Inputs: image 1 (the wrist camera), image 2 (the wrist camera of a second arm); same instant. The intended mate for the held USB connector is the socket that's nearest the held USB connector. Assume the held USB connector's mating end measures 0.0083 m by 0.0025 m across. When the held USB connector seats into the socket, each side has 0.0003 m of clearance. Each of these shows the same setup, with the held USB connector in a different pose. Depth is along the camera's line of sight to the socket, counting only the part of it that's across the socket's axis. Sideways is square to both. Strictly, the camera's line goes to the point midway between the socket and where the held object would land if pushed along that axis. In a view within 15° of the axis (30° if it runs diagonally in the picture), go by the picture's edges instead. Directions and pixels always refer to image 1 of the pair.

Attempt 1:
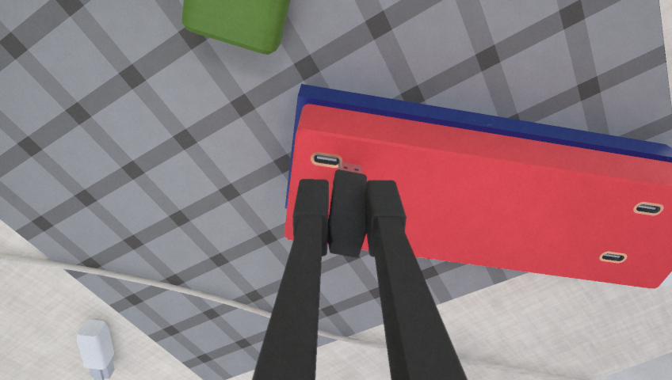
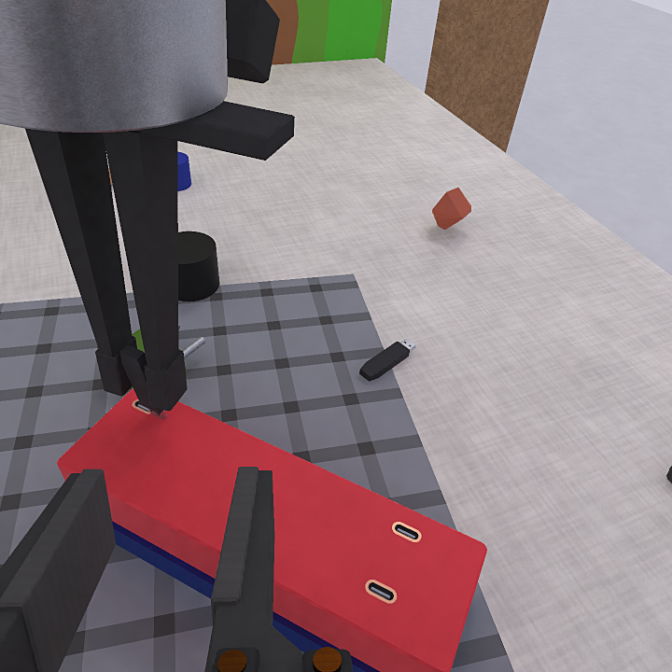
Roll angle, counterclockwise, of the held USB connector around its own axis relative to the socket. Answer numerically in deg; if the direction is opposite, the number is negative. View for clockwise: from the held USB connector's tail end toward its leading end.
-1

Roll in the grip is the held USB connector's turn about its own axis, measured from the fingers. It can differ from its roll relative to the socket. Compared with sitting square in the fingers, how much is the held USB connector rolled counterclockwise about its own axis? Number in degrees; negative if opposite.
-9

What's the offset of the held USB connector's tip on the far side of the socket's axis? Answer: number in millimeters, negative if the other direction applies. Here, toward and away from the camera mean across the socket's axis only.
2.1

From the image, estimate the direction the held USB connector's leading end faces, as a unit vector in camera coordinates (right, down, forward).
[0.06, -0.60, 0.79]

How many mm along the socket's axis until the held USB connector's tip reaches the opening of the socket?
0.4 mm

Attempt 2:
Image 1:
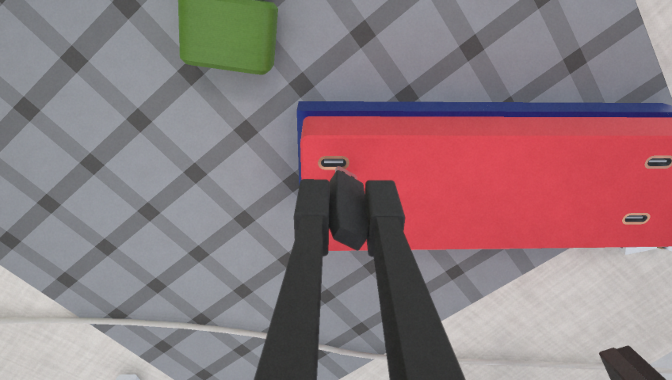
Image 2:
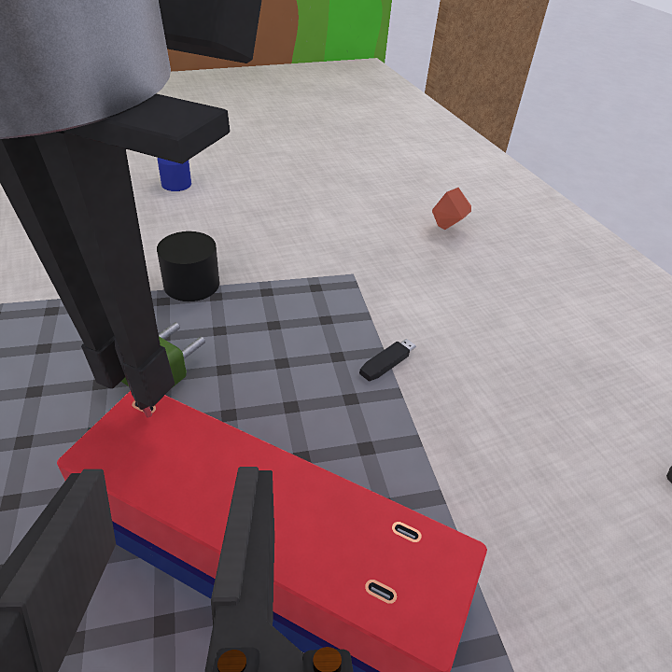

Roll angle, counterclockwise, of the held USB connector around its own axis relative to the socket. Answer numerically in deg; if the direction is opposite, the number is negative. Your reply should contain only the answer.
-30

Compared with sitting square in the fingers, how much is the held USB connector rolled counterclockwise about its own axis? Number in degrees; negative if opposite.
-30

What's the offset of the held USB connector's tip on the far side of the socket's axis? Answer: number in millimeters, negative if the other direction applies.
3.3

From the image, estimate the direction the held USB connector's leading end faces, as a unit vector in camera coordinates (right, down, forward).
[0.00, -0.47, 0.88]

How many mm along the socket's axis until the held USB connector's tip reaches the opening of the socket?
2.6 mm

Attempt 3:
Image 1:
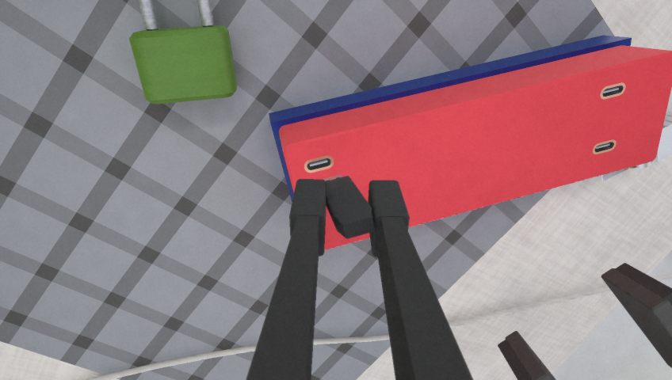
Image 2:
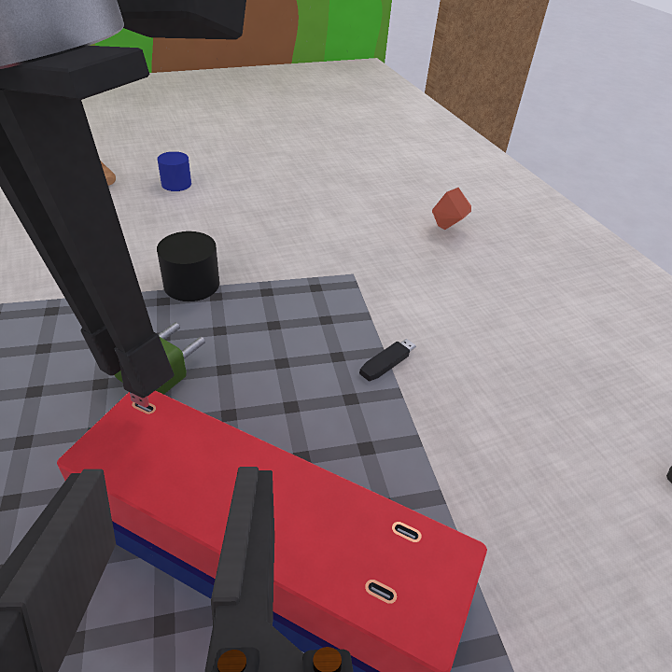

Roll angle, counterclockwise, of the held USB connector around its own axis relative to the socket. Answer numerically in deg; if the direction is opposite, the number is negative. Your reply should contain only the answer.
1

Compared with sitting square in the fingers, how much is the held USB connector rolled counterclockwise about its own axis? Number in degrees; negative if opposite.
13

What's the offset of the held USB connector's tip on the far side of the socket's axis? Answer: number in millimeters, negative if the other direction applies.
4.0

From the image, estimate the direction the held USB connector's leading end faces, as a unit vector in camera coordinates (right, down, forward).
[-0.18, -0.34, 0.92]

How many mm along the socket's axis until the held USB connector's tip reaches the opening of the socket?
7.7 mm

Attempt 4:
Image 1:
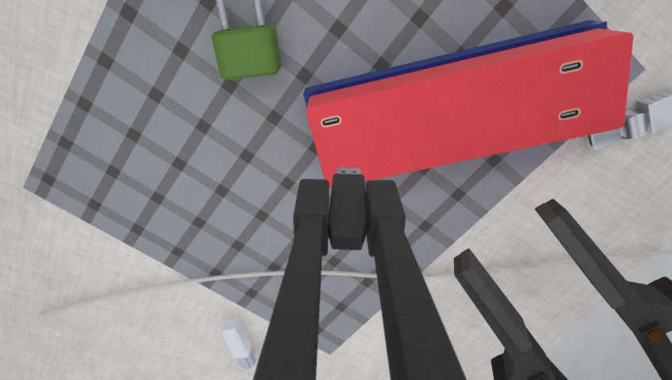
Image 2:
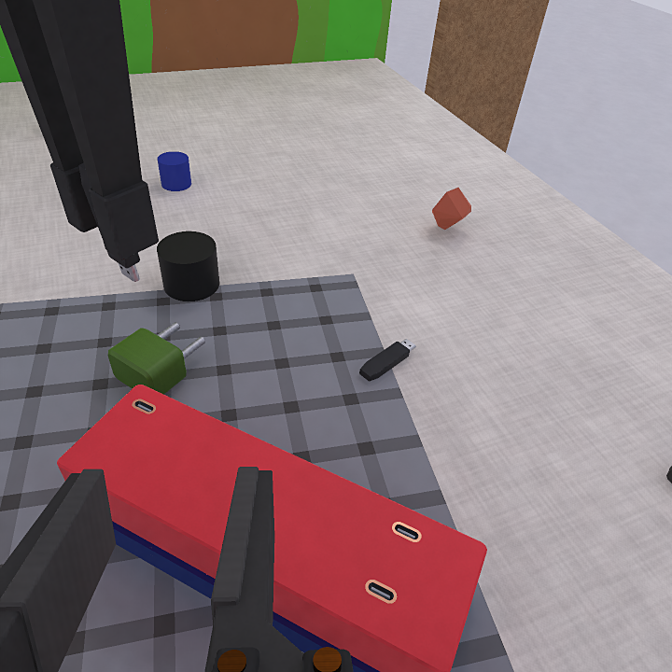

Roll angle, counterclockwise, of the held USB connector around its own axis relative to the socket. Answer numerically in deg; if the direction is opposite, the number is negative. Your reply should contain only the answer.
-14

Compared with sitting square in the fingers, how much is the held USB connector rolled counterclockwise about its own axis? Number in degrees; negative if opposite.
0

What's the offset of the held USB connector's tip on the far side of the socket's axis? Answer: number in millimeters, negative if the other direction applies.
-3.5

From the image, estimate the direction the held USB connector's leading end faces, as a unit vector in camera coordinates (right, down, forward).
[0.04, -0.52, 0.85]

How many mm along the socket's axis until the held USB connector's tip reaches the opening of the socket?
69.7 mm

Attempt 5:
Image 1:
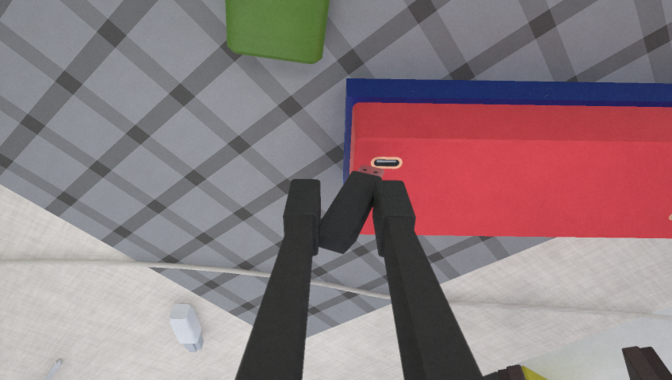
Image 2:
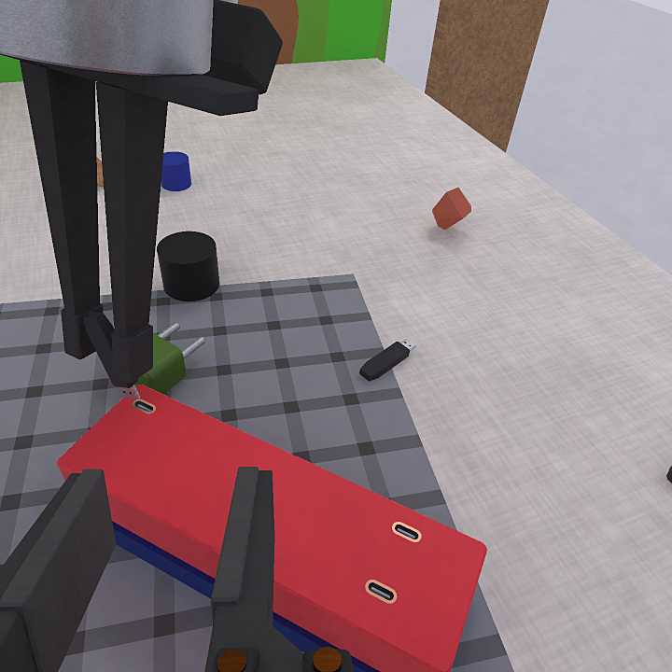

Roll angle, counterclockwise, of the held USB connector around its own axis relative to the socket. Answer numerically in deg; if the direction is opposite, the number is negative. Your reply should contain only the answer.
0

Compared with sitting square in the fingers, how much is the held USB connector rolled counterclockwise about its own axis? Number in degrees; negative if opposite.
-1

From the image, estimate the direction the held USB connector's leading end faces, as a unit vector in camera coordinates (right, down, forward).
[0.35, -0.54, 0.76]

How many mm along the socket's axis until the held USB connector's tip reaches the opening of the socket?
3.3 mm
